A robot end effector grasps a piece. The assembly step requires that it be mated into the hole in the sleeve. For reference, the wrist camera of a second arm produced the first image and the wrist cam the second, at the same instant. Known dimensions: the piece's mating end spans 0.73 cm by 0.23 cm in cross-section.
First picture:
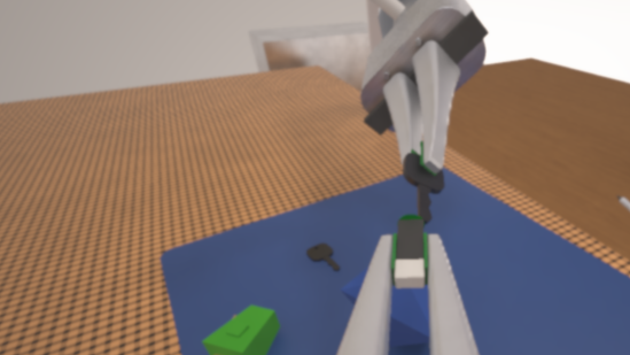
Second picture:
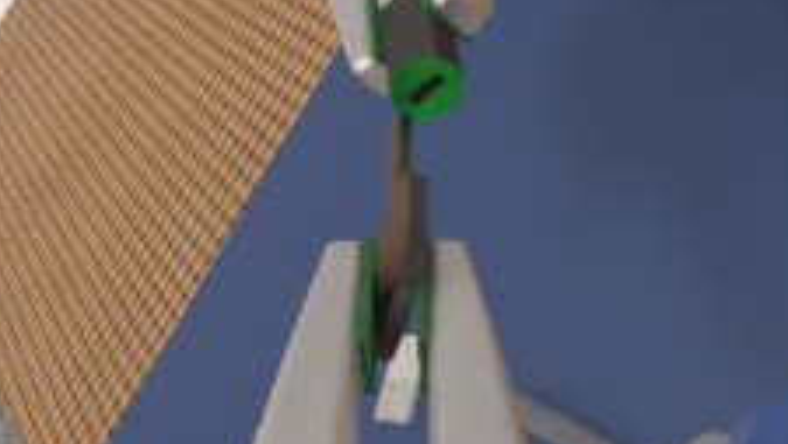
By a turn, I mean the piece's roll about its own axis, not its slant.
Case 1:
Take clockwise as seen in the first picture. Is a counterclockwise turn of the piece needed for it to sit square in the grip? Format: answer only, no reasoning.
No
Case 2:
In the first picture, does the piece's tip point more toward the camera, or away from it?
Toward
